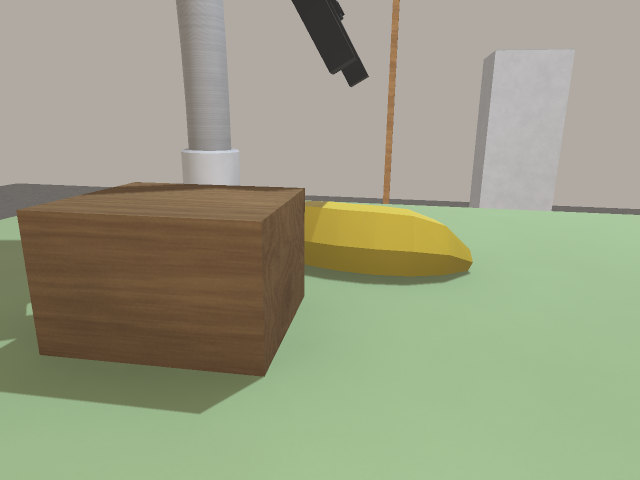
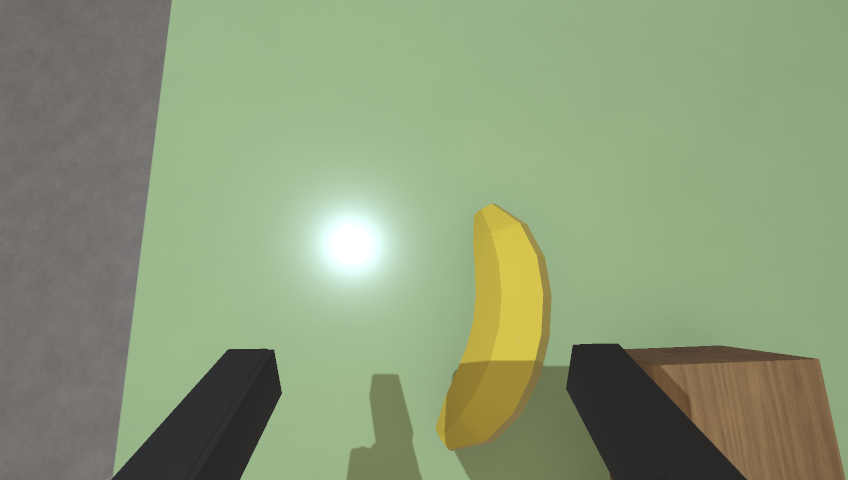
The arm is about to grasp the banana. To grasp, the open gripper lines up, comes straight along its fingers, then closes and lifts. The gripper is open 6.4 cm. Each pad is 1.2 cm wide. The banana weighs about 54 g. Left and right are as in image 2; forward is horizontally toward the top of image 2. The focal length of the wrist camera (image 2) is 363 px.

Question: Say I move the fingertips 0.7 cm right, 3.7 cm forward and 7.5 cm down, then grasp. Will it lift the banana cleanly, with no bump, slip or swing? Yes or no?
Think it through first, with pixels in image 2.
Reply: Open fingertips: (367, 253) and (512, 251)
Their height above the table: 1.3 cm
Way in: a finger hits the banana at (527, 283).
Answer: No
